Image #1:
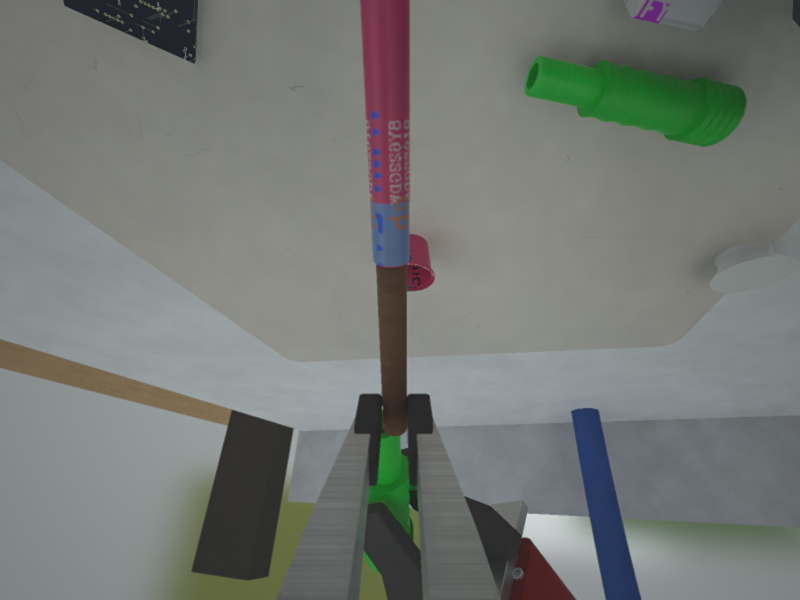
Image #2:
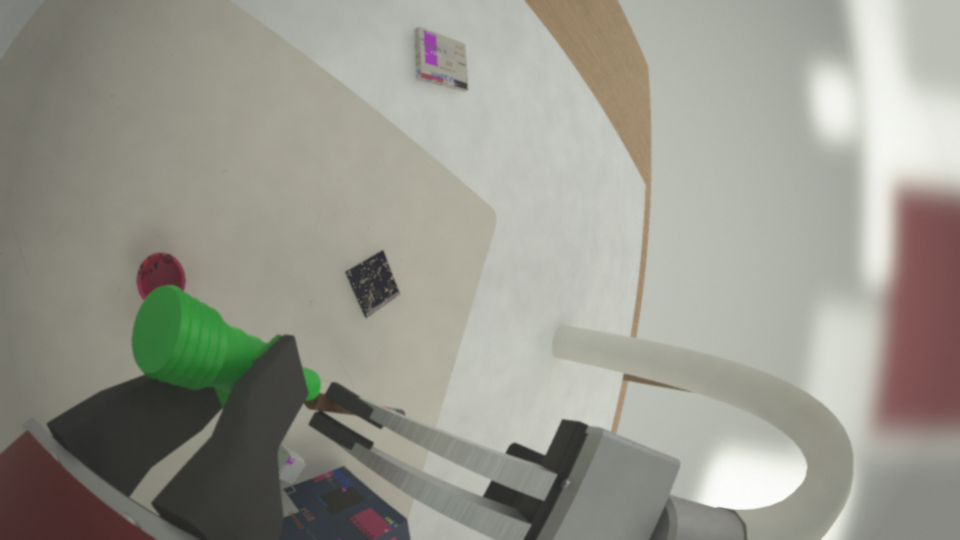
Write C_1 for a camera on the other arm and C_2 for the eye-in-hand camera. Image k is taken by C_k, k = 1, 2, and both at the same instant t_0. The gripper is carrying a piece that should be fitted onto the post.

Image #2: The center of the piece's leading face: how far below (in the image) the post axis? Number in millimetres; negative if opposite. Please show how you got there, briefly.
Leading end at (307, 384), post at (311, 400)
Gap along the axis ≈ 1.8 mm
Pushed straight on, it lands at (309, 385)
Its miss has a component of 14.2 px up in the image
Scale that way ≈ 2.32 px/mm
Offset = 14.2 / 2.32 = 6.1 mm
So: -6.1
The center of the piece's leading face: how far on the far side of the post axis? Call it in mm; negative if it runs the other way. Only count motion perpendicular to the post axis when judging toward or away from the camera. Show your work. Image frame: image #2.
Image #2: leading end at (307, 384), post at (311, 400)
Image #1: leading end at (381, 423), post at (395, 428)
Let g be the gap along the axis, d the offset away from image #2's camera, and s the offset downward in image #2
s ≈ -6.1 mm
In image #2 it looks 2.4 mm out along the axis: 0.47 g + 0.88 d + 0.04 s = 2.4
In image #1 it looks -1.8 mm out along the axis: 0.68 g - 0.68 d + 0.28 s = -1.8
Solving: g = 1.9 mm, d = 2.0 mm
So: 2.0
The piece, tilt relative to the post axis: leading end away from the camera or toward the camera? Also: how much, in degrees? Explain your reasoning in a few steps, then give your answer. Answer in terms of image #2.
If it were straight, the piece would be seen about 29° from end-on
It's seen about 30° from end-on
Its back end leans 30 - 29 = 1° away from the camera, so its leading end points toward the camera
So: Toward, 1 degree
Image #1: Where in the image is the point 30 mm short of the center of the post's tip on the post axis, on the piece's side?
(396, 485)
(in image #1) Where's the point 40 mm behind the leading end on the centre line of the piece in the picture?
(385, 493)
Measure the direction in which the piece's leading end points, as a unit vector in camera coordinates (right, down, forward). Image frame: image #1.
[-0.02, -0.87, -0.49]
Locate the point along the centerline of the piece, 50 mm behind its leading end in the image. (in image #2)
(231, 359)
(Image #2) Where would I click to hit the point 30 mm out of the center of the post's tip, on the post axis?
(272, 391)
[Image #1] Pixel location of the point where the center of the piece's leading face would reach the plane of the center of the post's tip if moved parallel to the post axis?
(381, 419)
